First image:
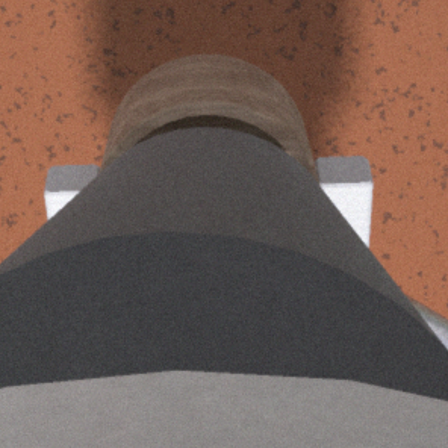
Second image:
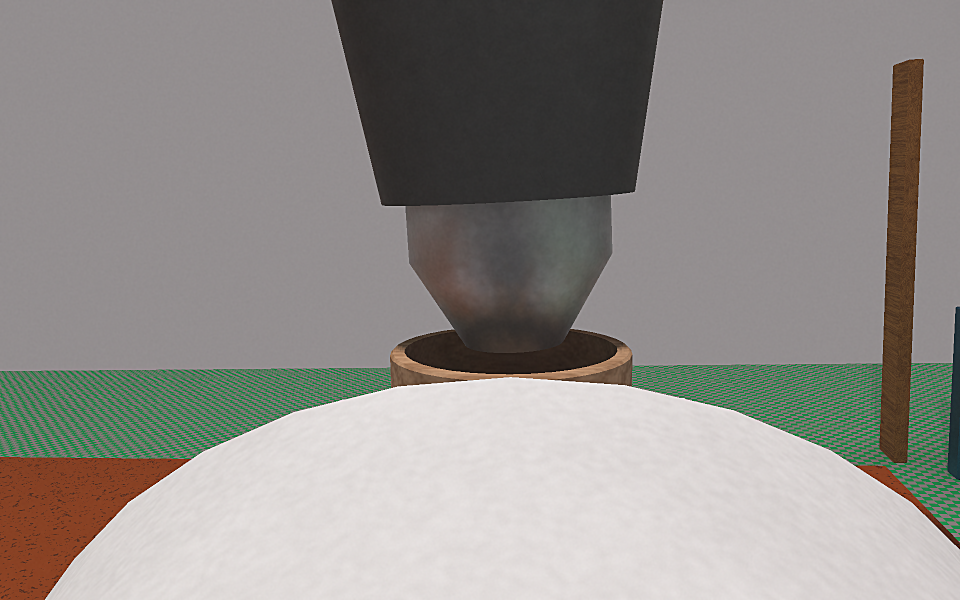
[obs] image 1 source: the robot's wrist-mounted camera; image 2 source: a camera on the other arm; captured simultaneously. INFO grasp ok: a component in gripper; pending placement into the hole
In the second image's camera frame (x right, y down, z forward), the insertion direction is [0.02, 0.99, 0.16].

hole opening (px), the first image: (207, 211)
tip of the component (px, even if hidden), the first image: (210, 199)
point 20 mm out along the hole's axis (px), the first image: (207, 263)
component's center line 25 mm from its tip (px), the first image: (205, 264)
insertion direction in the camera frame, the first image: [0.05, -0.38, 0.93]
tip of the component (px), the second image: (514, 341)
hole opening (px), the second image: (510, 347)
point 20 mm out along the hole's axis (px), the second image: (508, 212)
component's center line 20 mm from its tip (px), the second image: (507, 208)
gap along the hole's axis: 0.4 mm
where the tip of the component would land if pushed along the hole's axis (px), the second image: (514, 344)
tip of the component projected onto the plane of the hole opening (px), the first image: (210, 198)
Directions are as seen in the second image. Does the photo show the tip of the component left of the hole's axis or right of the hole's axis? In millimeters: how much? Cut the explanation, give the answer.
right, 0.6 mm
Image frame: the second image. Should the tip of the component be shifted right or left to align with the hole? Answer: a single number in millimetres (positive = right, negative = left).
-0.6
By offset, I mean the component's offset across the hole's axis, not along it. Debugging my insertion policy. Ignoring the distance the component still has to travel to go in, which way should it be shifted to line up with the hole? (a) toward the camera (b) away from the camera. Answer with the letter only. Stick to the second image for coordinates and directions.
a
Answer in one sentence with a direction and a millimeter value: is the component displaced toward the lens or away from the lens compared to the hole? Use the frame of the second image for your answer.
It is displaced 2.2 mm away from the lens.
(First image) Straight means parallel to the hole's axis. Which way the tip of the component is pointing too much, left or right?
It points too much to the right.
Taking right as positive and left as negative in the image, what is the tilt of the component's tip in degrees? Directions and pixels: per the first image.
2.2°
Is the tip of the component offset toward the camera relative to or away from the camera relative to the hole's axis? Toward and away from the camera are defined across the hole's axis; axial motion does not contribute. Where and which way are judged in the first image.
toward
